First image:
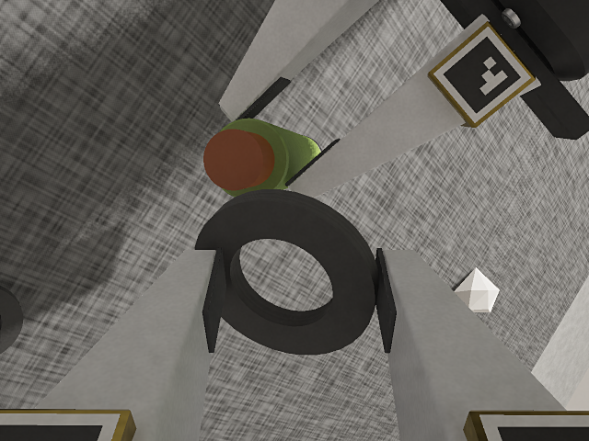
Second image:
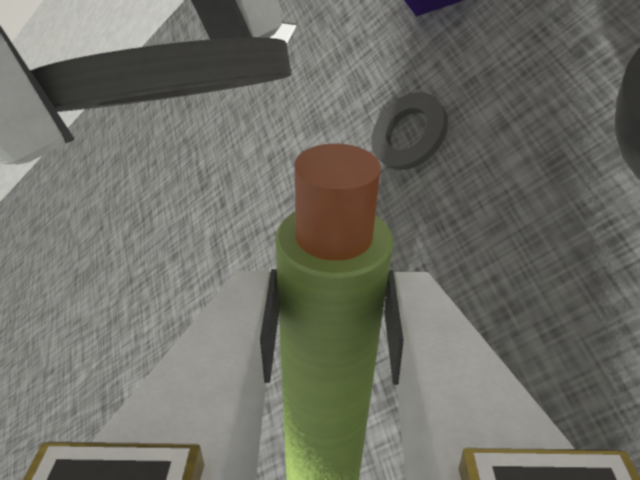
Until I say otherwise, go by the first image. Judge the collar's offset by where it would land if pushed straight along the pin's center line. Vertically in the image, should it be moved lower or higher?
Higher
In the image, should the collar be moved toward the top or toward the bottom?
Top
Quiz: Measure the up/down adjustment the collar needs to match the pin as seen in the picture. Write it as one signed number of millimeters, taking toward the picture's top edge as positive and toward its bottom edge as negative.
+24 mm
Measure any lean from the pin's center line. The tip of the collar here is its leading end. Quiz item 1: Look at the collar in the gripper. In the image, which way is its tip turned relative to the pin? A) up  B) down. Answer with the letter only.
A
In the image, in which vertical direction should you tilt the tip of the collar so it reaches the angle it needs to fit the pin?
Down
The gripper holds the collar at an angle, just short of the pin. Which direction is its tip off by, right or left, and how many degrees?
Right, 10.8 degrees
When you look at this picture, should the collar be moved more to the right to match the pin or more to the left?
left
